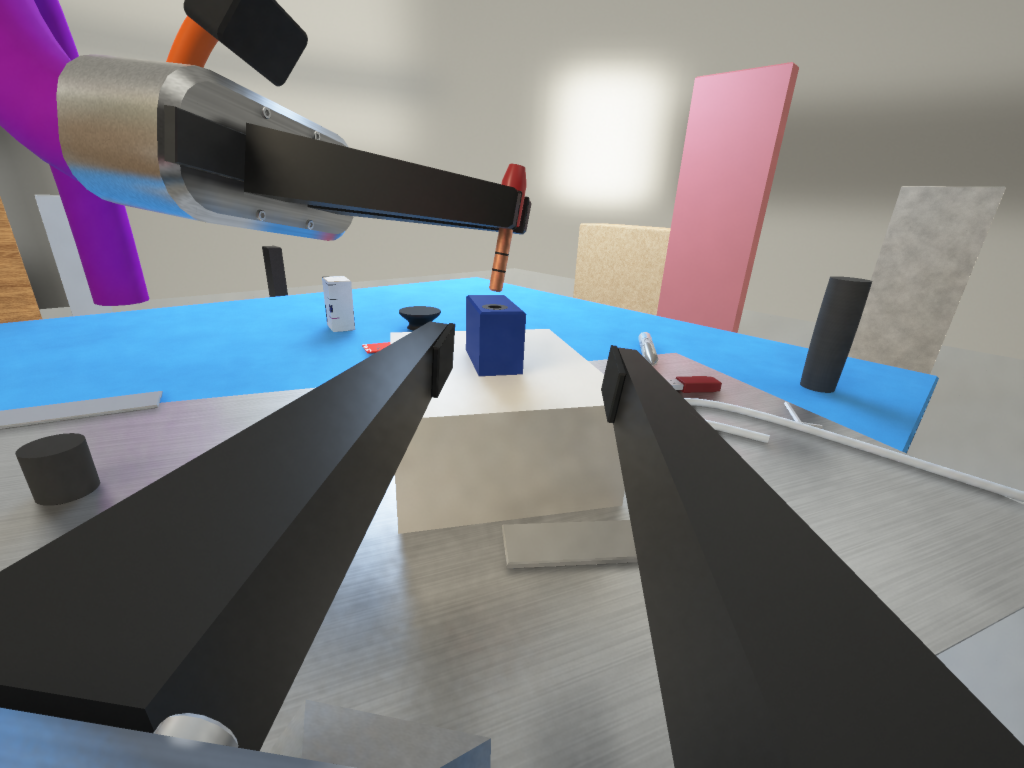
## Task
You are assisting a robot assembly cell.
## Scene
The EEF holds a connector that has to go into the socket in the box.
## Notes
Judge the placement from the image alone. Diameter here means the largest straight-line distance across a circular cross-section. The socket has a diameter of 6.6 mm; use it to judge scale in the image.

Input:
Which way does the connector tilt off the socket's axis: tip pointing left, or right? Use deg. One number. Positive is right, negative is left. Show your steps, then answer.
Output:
Tip at [495, 291]
50 mm back along its center line: [515, 176]
If it were straight, that would be at [498, 173]
The difference has a component of 17.0 px right
At about 2.32 px/mm, that's 17.0 / 2.32 = 7.3 mm
Its rear end leans asin(7.3 / 50) = 8° that way, so its tip points left
So: -8
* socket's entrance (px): [494, 306]
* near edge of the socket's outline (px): [494, 308]
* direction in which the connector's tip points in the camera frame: [-0.19, 0.95, 0.25]
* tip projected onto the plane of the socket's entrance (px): [494, 308]
